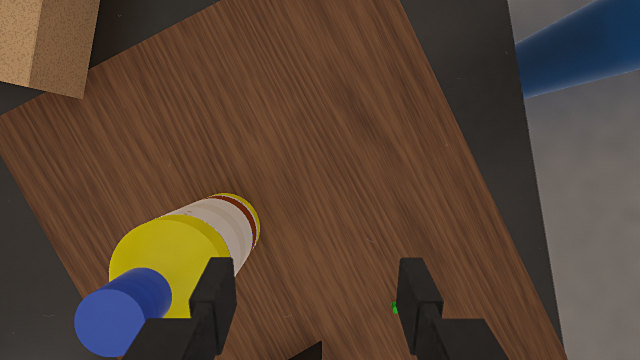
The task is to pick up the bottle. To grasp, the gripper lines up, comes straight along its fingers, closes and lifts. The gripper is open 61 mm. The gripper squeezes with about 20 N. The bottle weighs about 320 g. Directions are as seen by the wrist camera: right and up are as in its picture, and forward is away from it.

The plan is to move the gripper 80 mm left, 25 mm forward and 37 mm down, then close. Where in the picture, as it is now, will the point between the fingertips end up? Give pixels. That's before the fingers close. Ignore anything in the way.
(135, 350)

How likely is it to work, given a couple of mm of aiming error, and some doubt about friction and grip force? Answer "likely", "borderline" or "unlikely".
unlikely
